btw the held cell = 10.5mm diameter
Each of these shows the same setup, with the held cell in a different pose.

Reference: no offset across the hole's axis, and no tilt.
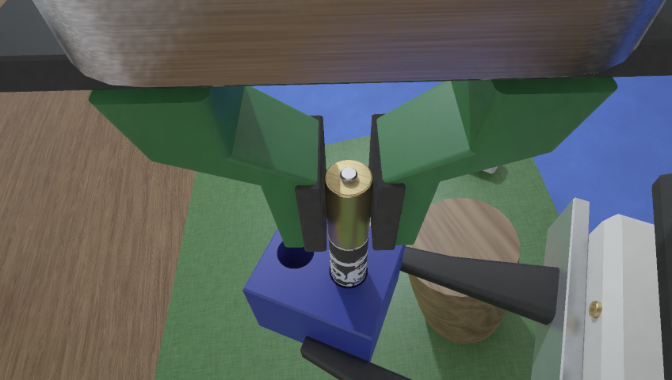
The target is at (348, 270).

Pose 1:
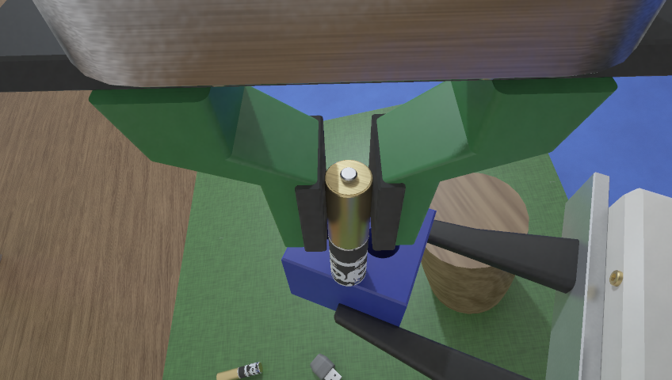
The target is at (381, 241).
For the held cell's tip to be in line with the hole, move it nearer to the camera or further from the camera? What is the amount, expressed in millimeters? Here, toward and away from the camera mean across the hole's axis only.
11.0 mm further
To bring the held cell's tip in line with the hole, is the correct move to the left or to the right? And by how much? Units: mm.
9.2 mm right
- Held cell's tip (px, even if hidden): (348, 270)
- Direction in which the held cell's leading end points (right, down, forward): [0.02, 0.61, 0.79]

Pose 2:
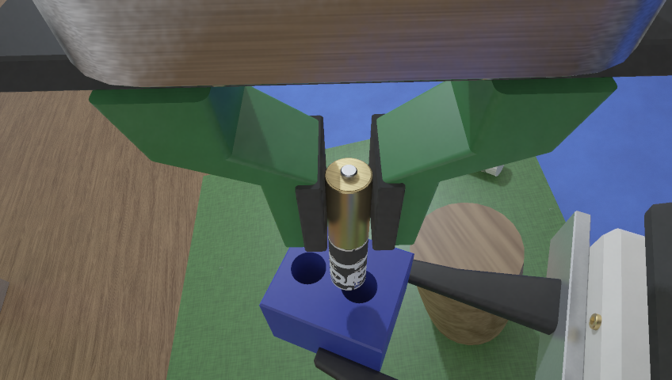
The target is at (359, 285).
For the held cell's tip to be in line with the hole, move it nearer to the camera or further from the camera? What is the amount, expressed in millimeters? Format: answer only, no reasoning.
0.6 mm further
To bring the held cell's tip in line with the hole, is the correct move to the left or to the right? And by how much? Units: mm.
3.3 mm right
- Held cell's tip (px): (348, 274)
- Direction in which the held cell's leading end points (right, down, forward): [0.02, 0.65, 0.76]

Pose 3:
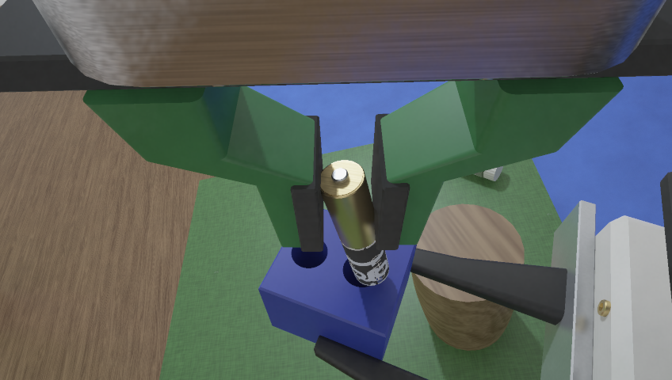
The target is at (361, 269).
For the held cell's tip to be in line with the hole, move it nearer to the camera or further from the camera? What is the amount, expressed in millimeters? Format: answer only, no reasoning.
1.3 mm further
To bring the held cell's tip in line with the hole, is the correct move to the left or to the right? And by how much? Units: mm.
3.0 mm left
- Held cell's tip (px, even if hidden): (371, 269)
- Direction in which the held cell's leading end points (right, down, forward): [0.22, 0.60, 0.77]

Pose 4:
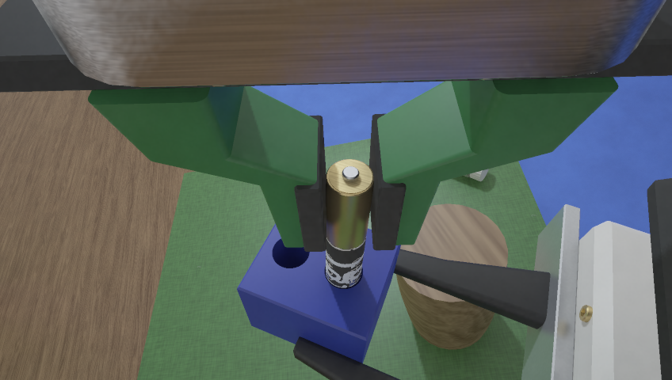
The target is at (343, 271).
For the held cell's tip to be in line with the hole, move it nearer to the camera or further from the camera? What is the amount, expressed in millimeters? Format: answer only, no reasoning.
0.4 mm further
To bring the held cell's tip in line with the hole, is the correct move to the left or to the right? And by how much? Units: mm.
0.2 mm right
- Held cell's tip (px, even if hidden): (343, 271)
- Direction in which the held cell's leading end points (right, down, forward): [-0.02, 0.62, 0.78]

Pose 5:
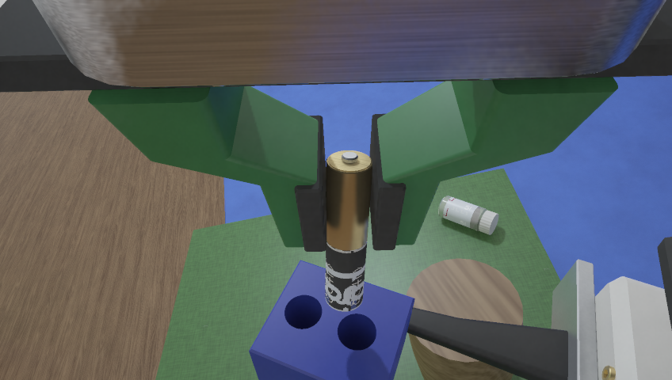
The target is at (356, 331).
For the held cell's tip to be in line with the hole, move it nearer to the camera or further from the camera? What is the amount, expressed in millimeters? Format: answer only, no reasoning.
3.7 mm nearer
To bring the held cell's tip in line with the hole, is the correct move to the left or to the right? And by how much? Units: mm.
4.0 mm right
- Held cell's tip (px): (344, 297)
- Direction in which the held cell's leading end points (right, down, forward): [-0.02, 0.84, 0.55]

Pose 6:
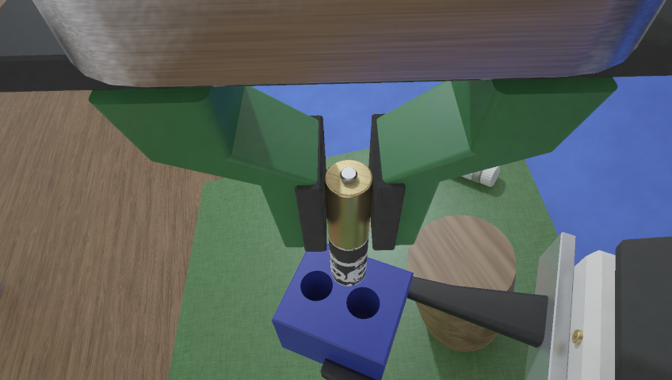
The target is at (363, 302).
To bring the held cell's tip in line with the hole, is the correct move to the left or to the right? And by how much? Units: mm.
5.1 mm right
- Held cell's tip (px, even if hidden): (348, 270)
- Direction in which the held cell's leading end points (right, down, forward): [0.02, 0.61, 0.79]

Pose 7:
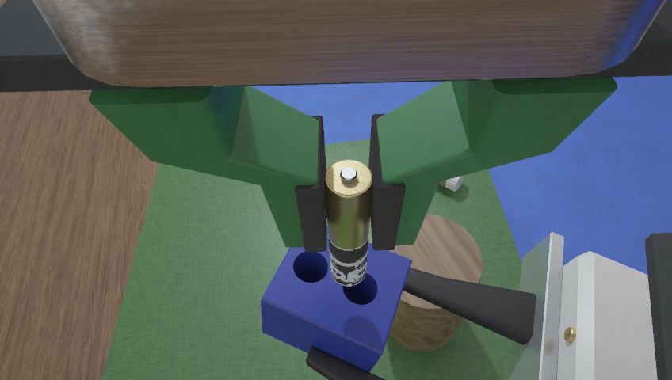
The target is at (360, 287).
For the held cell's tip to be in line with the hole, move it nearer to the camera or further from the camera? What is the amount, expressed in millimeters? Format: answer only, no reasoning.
1.9 mm further
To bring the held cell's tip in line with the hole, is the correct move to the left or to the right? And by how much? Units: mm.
5.2 mm right
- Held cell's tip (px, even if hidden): (348, 270)
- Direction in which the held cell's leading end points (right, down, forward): [0.02, 0.61, 0.79]
